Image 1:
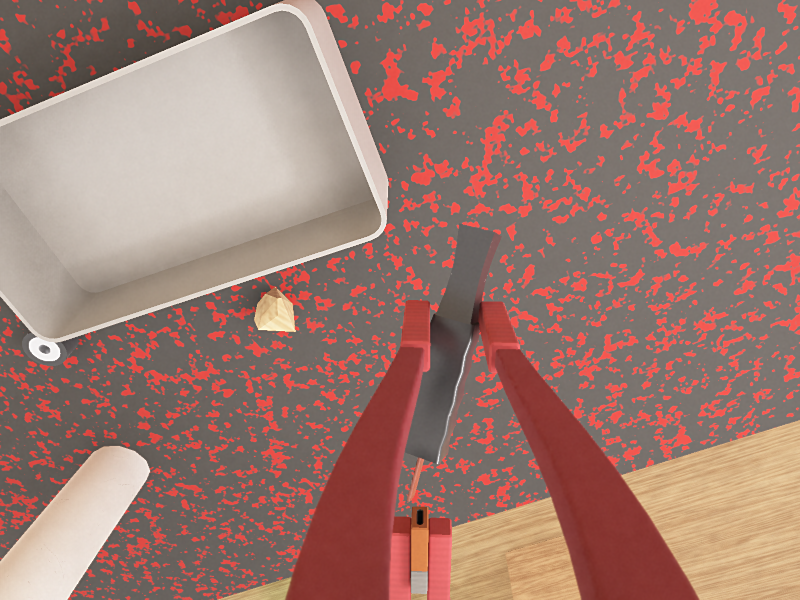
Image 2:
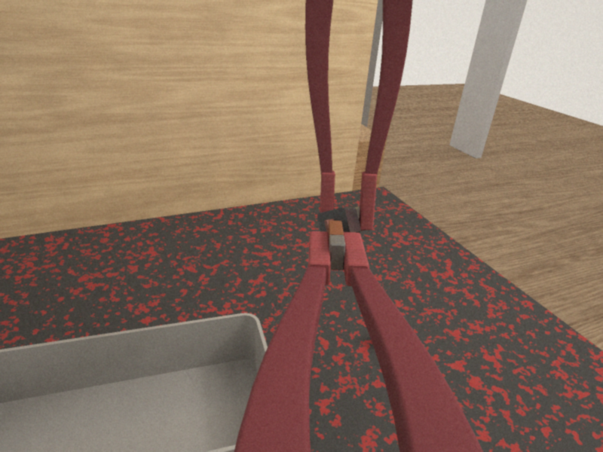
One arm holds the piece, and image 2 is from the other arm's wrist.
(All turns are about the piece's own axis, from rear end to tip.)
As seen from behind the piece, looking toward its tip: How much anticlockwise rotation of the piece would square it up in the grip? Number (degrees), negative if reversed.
+15
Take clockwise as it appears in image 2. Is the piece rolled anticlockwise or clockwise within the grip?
anticlockwise
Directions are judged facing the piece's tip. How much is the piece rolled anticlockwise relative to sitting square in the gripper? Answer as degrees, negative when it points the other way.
+15
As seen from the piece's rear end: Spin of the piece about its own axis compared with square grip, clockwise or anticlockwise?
clockwise
